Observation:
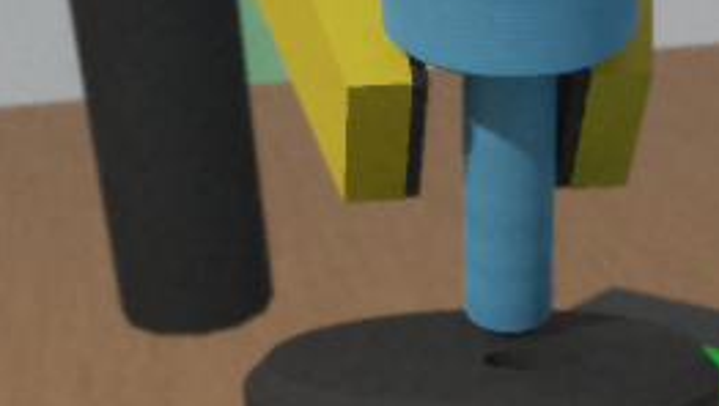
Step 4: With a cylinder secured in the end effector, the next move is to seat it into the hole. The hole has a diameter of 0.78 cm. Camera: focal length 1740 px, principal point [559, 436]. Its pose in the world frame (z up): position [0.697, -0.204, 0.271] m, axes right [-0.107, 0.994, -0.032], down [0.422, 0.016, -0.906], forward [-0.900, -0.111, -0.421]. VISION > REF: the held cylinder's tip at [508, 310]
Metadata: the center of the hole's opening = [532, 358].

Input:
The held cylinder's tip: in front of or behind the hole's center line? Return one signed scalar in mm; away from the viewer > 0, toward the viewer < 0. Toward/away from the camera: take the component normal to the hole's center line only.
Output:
10.2
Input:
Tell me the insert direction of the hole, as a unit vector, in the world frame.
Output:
[0.17, 0.00, -0.99]
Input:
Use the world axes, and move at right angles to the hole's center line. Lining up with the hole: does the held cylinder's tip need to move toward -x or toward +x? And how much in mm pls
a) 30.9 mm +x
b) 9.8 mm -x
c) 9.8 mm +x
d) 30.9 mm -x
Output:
c
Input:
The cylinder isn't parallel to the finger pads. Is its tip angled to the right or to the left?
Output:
right
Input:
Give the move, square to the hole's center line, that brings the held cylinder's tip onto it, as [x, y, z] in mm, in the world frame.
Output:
[9.8, 3.2, 1.7]
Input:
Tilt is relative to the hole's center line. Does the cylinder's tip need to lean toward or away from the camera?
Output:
It needs to lean toward the camera.
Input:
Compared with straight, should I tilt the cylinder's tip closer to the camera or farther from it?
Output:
Closer to the camera.
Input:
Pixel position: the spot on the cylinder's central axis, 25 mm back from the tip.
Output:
[509, 32]
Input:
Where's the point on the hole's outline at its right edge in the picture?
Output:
[582, 357]
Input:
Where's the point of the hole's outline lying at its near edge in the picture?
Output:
[532, 370]
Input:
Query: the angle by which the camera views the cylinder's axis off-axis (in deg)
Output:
55.4 deg
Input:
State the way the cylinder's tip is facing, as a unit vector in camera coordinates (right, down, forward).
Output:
[-0.02, 0.78, 0.63]
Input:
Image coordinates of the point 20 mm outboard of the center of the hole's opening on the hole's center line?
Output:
[527, 98]
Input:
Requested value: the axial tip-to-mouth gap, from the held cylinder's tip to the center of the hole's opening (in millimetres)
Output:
1.9 mm
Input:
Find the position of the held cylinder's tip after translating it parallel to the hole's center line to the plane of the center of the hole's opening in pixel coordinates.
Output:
[509, 332]
